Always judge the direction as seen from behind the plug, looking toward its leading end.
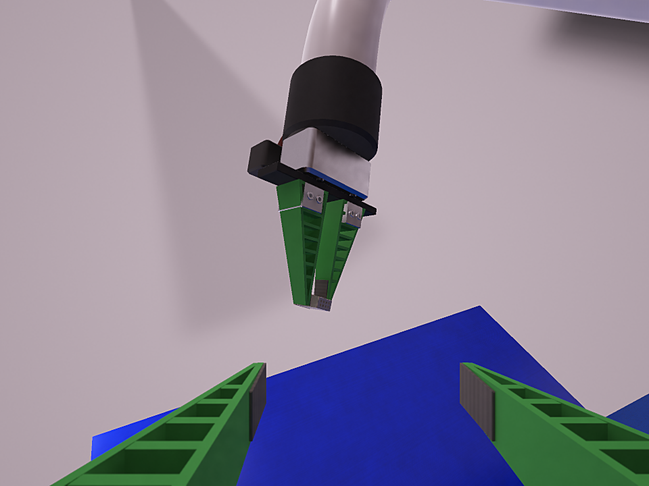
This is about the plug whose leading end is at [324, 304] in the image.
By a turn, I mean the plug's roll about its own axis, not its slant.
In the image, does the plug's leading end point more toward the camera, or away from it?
Toward
